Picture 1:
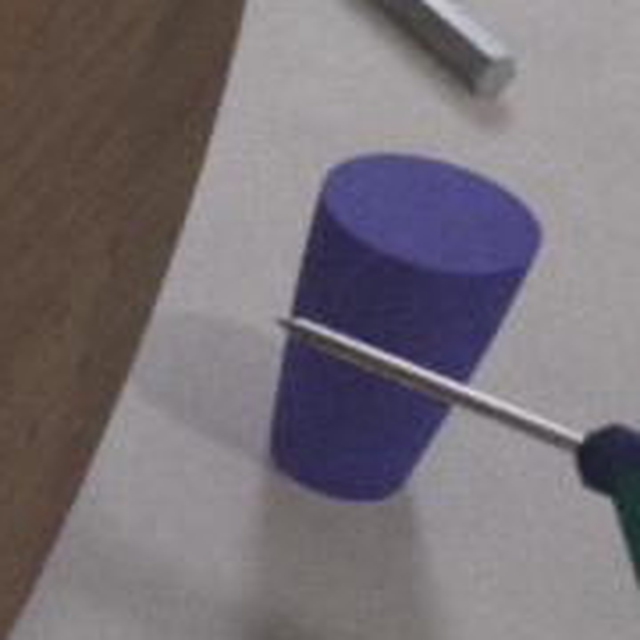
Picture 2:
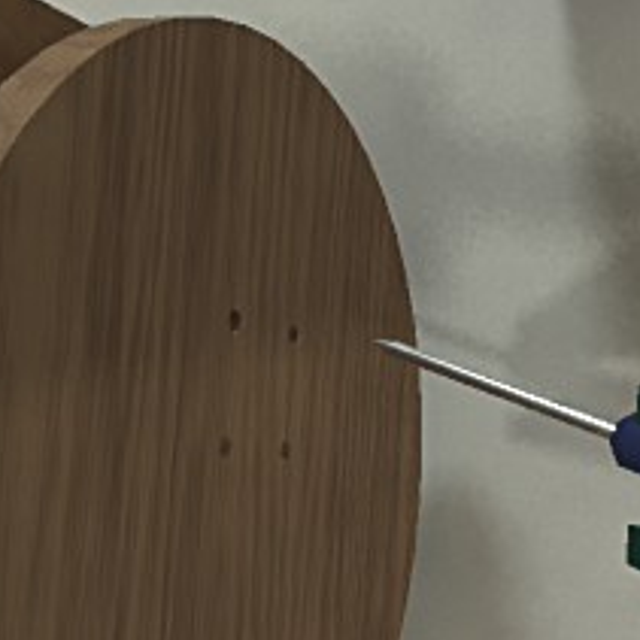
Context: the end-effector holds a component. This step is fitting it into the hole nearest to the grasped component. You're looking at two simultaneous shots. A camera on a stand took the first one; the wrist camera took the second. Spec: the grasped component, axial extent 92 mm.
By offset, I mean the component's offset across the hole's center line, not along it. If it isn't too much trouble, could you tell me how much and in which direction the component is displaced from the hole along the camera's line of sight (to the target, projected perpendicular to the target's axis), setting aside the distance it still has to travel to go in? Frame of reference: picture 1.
1.2 mm toward the camera

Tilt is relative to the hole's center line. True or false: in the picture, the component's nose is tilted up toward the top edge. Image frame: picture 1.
True

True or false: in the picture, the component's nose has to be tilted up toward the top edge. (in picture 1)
False

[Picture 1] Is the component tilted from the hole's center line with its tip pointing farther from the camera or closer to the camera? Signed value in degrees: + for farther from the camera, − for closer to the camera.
18
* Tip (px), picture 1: (274, 319)
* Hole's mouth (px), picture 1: (115, 246)
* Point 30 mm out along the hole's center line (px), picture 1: (391, 347)
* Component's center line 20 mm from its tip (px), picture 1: (451, 392)
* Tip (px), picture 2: (373, 341)
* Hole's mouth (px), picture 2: (235, 320)
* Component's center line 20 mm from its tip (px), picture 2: (513, 394)
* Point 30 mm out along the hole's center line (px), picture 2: (464, 330)
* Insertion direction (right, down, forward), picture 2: [-0.97, -0.06, 0.25]
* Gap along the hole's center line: 18.3 mm
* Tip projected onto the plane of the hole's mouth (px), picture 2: (236, 334)
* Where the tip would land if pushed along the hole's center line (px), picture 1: (109, 258)
